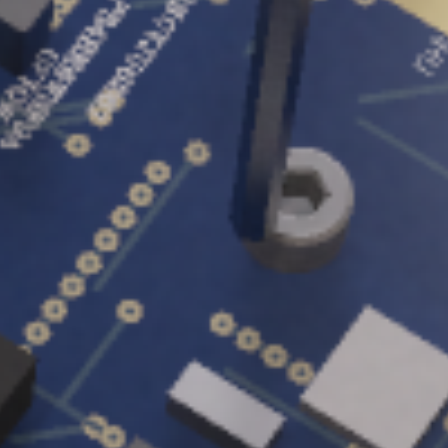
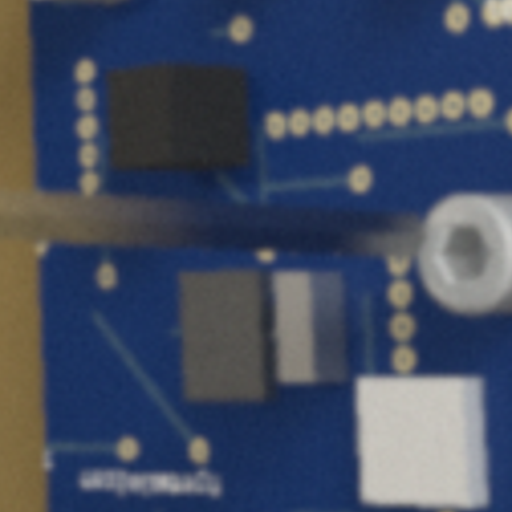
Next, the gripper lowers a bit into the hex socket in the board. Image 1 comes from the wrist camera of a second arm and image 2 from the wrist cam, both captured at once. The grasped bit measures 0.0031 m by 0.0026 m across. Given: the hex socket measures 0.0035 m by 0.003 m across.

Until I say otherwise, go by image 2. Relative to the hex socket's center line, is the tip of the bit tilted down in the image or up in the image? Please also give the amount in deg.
Down, 1°
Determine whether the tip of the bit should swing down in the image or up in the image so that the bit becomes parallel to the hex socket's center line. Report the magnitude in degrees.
Up, 1°
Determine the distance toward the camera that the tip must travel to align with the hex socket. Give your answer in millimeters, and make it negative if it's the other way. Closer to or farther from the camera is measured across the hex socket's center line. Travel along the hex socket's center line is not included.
3.7
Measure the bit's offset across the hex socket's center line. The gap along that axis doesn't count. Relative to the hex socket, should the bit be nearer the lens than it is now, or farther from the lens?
Nearer
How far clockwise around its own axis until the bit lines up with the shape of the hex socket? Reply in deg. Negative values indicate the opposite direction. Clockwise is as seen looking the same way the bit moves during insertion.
-4
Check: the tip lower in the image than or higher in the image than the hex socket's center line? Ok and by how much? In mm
Higher, 1.0 mm
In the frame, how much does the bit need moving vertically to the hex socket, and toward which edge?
1.0 mm, toward the bottom edge
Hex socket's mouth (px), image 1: (299, 193)
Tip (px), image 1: (252, 223)
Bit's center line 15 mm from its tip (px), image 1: (269, 112)
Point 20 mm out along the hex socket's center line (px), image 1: (331, 46)
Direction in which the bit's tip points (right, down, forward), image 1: [0.03, 0.40, 0.92]
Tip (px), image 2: (408, 236)
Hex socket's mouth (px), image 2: (461, 253)
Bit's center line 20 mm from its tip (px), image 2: (165, 223)
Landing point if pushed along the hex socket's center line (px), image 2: (410, 236)
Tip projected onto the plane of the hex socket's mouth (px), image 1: (252, 224)
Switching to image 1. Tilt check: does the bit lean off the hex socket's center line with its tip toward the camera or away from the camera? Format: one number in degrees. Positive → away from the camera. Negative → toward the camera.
-1
